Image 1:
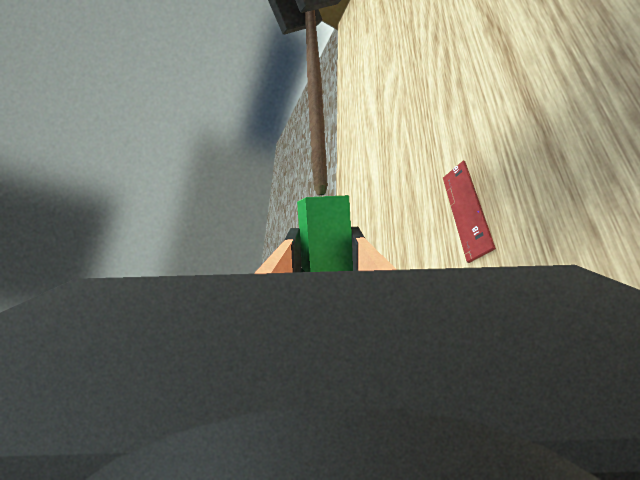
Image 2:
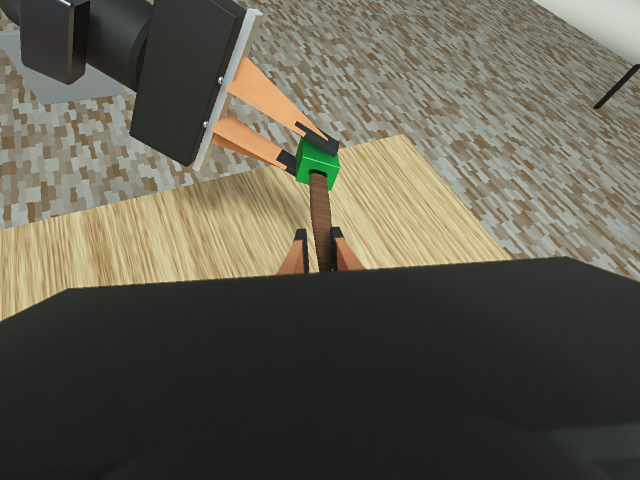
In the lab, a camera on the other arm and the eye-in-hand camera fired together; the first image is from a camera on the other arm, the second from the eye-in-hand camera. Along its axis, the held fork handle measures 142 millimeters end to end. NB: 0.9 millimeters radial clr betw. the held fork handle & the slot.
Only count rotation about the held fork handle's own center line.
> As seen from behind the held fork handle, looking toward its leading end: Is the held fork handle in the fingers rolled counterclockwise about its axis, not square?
No
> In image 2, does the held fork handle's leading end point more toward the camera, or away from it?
Away
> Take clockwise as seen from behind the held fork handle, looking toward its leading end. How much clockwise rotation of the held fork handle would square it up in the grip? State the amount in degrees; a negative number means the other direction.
-20.7
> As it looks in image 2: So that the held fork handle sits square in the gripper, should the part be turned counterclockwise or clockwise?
Counterclockwise
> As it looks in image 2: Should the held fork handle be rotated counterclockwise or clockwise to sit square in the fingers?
Counterclockwise
